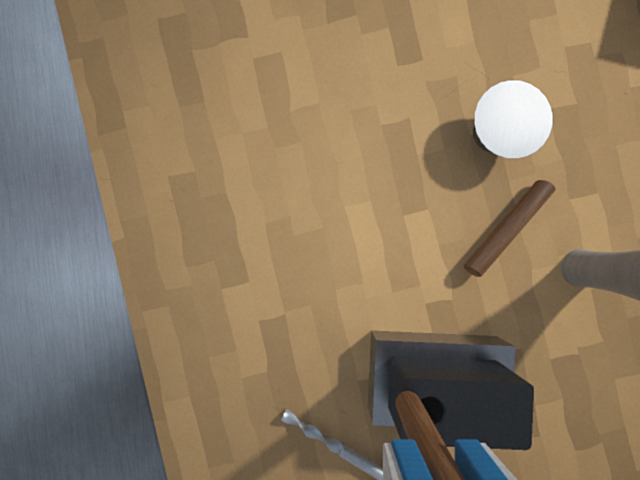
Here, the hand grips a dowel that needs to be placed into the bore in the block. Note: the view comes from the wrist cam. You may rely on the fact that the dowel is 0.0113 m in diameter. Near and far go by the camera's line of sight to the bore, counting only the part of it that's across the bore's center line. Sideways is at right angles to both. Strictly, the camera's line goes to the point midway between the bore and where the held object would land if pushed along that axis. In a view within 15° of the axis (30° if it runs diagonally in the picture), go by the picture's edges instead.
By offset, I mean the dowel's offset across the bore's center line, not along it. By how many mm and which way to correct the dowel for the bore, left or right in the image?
6.8 mm right
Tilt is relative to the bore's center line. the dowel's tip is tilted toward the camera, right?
no
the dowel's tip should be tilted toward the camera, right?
yes
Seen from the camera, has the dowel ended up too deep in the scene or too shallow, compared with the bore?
Too shallow
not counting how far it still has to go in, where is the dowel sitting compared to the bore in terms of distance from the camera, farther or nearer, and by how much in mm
nearer, 9.6 mm
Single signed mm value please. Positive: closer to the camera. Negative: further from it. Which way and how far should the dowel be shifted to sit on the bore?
-9.6
